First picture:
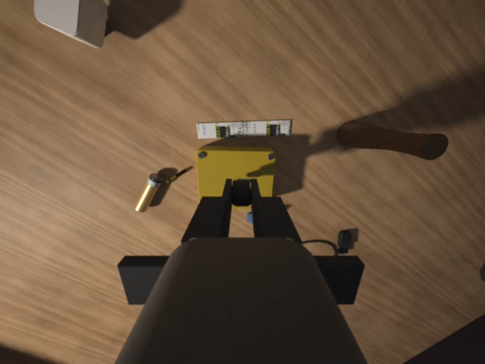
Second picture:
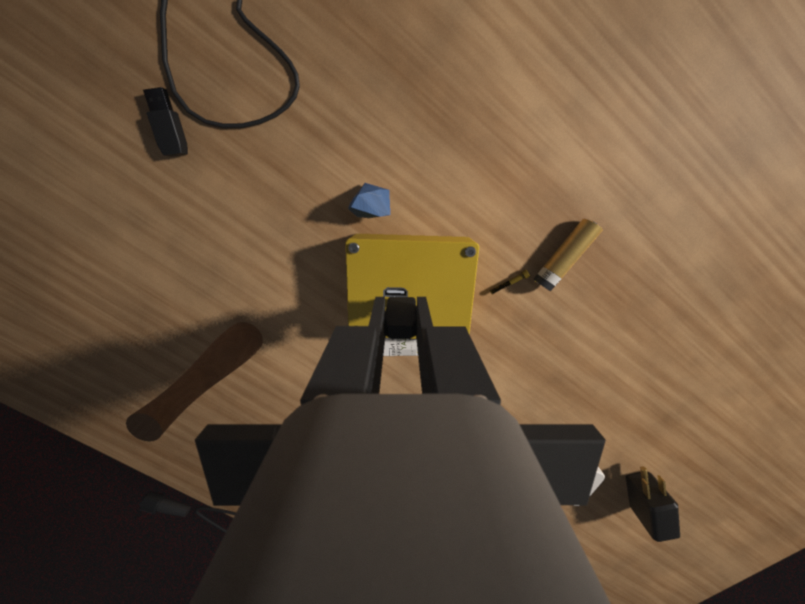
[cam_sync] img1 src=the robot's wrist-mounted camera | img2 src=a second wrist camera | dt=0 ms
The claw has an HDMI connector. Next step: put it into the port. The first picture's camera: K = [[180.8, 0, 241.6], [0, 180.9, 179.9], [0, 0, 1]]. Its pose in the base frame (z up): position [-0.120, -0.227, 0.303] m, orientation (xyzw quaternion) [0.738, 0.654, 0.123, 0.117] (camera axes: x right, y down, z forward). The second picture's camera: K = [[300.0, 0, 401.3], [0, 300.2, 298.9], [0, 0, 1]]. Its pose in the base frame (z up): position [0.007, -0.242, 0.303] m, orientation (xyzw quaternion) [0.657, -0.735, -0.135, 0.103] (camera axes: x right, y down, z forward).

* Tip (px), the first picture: (240, 181)
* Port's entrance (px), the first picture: (244, 181)
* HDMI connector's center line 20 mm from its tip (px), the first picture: (241, 189)
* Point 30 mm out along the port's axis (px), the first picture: (245, 192)
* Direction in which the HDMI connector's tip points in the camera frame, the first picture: [-0.02, -0.35, 0.94]
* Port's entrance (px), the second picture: (395, 292)
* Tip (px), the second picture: (401, 300)
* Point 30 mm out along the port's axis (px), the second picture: (393, 308)
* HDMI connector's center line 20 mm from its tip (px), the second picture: (401, 311)
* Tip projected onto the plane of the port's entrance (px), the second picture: (402, 296)
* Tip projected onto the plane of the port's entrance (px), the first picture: (240, 179)
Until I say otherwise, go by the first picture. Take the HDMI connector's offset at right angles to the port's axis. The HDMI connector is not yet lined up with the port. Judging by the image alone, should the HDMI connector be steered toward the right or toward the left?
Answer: Toward the right
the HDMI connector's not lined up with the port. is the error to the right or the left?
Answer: to the left
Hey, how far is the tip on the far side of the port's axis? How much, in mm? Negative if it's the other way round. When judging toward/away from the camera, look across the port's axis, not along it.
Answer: -3
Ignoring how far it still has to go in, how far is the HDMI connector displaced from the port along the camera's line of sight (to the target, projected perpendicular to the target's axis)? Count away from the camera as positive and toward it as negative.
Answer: -3 mm
